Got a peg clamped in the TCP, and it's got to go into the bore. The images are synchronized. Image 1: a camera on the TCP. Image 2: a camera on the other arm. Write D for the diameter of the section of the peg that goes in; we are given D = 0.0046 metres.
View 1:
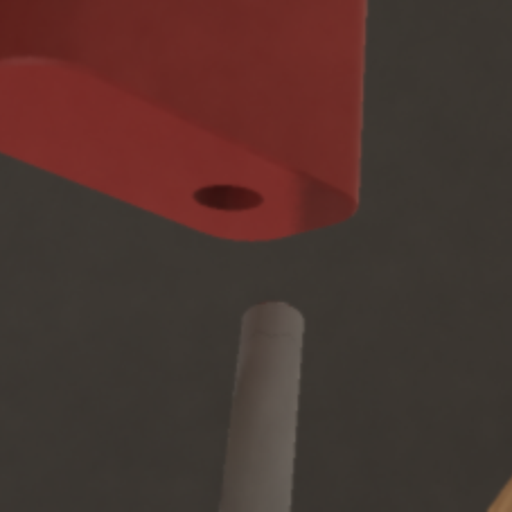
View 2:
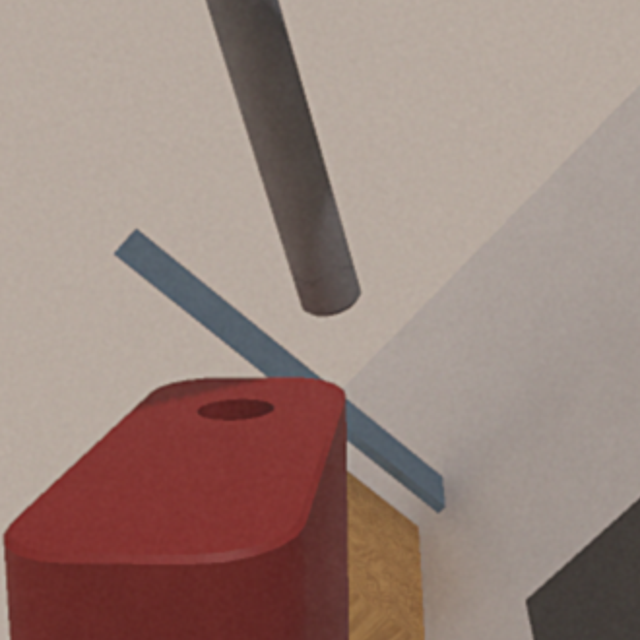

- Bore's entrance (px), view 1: (228, 198)
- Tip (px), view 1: (273, 315)
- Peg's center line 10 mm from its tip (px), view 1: (261, 436)
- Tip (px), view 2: (333, 305)
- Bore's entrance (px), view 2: (236, 409)
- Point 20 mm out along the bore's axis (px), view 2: (226, 92)
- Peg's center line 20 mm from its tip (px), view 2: (255, 42)
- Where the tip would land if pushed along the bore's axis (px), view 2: (334, 367)
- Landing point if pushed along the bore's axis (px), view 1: (278, 254)

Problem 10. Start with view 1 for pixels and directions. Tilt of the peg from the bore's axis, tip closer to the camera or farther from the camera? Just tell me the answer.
Farther

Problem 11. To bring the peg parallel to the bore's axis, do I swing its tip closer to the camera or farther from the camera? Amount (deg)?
Closer, 20°

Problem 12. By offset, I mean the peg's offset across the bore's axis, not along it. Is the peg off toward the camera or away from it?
away

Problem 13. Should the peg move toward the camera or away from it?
toward

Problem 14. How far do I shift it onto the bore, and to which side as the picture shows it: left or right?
4.0 mm to the left

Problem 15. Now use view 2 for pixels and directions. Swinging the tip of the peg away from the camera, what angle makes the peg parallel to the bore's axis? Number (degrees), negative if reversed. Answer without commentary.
-14

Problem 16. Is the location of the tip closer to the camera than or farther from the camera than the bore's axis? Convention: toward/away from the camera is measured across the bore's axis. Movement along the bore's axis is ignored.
Farther

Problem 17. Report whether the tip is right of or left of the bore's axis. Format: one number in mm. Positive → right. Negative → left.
6.8
